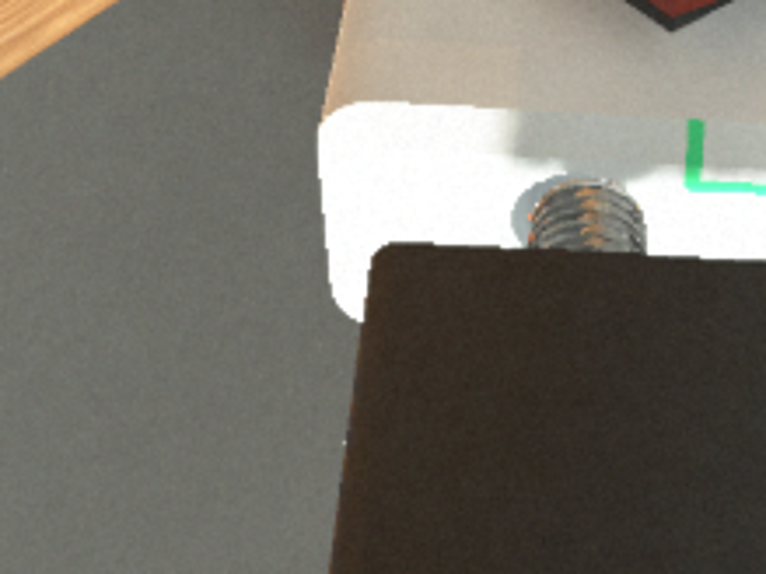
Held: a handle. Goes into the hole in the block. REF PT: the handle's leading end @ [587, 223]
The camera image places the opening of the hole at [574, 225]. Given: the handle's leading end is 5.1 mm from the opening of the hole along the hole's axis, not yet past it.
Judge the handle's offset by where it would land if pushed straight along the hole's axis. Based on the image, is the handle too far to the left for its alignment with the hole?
No
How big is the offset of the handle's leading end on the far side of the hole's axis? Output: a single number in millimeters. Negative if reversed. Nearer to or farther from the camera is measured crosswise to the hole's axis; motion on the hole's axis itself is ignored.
-5.4
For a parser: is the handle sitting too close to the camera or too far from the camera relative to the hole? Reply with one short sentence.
It is too close to the camera.
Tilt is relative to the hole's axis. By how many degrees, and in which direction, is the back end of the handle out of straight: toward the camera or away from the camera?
7.6°, toward the camera
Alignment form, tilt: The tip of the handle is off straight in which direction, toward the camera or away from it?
The tip is off straight by 7.6° away from the camera.
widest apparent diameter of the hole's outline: 130 px
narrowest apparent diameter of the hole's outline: 91 px
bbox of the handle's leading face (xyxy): [530, 176, 645, 267]
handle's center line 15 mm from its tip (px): [585, 378]
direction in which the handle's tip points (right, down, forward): [0.00, -0.64, 0.77]
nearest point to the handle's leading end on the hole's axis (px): [573, 277]
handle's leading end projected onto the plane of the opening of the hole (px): [588, 171]
